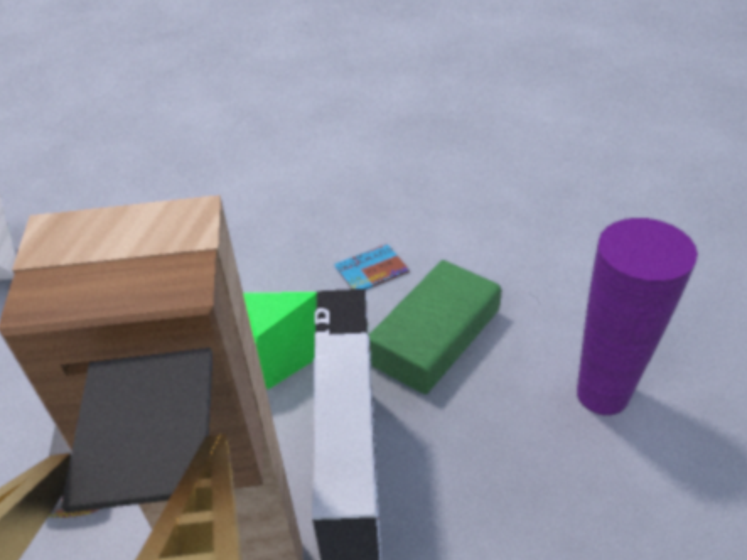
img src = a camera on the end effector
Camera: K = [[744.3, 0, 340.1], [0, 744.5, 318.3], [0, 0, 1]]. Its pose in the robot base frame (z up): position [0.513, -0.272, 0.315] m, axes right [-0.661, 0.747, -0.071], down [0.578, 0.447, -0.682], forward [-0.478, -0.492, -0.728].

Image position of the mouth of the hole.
(125, 363)
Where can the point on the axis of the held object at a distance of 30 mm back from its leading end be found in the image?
(134, 491)
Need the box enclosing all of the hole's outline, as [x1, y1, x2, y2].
[59, 350, 190, 376]
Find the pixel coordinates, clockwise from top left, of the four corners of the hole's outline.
(59, 364), (186, 350), (190, 362), (65, 376)
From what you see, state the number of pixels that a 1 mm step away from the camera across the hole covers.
3.2
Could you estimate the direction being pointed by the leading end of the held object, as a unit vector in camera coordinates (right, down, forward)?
[-0.08, -0.72, 0.69]
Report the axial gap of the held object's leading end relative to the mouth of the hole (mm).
2 mm
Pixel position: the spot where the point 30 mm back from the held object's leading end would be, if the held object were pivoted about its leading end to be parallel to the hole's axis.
(134, 491)
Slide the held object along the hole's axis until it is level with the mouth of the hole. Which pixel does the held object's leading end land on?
(152, 348)
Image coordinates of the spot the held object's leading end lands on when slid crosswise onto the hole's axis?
(124, 372)
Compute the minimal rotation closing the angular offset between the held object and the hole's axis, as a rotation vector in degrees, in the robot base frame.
[0, 0, 0]
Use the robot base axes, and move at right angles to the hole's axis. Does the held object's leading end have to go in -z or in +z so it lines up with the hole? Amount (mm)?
-z, 4 mm
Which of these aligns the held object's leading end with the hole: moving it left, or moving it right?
Left
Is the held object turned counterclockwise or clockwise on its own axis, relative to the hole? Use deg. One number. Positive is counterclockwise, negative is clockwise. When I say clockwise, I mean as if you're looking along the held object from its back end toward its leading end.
1.4
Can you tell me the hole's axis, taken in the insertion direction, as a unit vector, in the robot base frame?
[-0.69, -0.72, 0.00]
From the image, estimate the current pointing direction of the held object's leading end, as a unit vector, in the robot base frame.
[-0.69, -0.72, 0.00]
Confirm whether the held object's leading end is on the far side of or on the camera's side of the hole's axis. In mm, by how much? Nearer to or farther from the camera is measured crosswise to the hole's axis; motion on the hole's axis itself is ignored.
Camera's side, 5 mm
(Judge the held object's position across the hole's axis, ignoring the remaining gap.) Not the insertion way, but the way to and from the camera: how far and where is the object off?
5 mm too close to the camera
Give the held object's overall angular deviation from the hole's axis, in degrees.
0.0 degrees
